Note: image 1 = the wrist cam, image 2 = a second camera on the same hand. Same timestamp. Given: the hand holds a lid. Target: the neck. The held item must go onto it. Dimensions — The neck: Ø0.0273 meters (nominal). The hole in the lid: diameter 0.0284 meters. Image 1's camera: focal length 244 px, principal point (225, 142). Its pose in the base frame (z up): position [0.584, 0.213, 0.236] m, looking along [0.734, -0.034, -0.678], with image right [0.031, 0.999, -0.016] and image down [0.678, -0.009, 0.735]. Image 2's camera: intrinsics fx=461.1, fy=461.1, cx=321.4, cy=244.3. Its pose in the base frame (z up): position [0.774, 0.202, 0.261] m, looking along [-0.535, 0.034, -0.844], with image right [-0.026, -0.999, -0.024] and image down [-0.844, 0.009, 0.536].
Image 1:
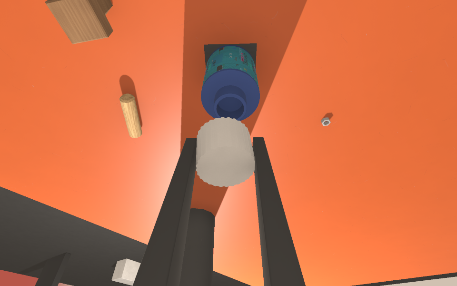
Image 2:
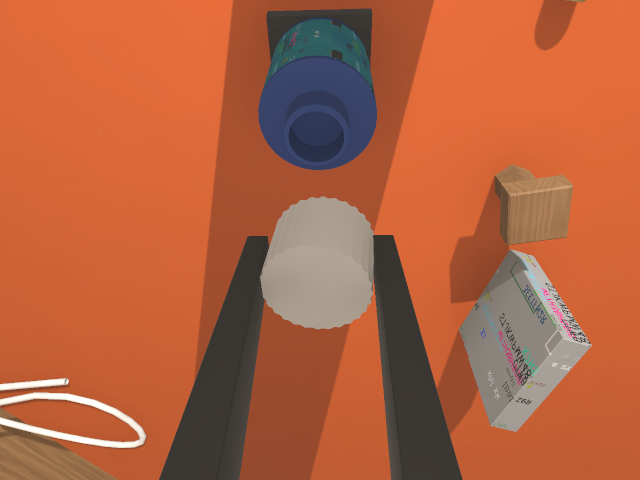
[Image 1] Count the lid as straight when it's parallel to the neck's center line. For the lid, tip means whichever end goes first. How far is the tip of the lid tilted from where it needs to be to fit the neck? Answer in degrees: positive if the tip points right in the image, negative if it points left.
-5°
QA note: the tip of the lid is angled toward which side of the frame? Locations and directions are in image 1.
Left
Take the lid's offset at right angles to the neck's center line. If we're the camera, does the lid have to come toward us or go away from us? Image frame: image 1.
away from us
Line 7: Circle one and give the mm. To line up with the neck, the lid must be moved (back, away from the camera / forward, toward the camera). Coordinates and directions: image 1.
Back, away from the camera, 10 mm
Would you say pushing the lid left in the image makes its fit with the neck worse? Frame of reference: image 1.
Yes
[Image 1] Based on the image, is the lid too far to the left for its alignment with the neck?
Yes
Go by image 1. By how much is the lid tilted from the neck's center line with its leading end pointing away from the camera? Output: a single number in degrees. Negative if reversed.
-2
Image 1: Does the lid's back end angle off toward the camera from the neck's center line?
no
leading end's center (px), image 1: (223, 138)
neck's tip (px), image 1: (230, 109)
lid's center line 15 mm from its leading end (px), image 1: (224, 155)
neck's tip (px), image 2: (316, 137)
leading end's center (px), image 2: (324, 239)
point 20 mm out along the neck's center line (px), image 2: (314, 163)
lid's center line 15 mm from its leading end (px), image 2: (319, 268)
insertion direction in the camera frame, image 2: [0.02, -0.64, 0.76]
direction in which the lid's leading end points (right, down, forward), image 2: [0.11, -0.61, 0.79]
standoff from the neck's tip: 51 mm
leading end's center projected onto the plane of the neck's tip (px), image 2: (326, 160)
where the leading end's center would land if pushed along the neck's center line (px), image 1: (225, 97)
